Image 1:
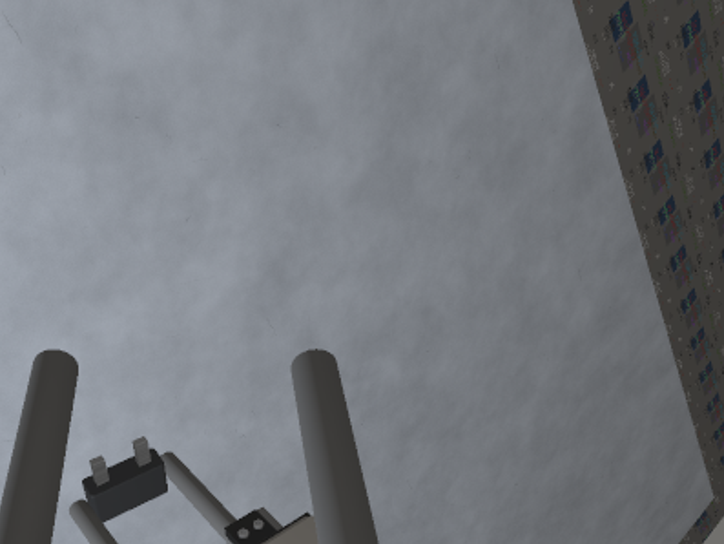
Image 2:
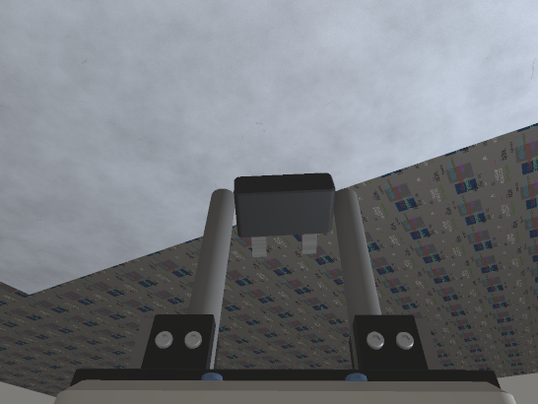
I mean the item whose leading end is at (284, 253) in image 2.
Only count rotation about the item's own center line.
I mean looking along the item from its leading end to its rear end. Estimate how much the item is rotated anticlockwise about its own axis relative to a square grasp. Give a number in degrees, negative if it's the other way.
-5
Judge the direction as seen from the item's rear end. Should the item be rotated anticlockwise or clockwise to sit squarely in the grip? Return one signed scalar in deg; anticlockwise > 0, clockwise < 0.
-5
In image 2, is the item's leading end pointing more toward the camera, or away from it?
away
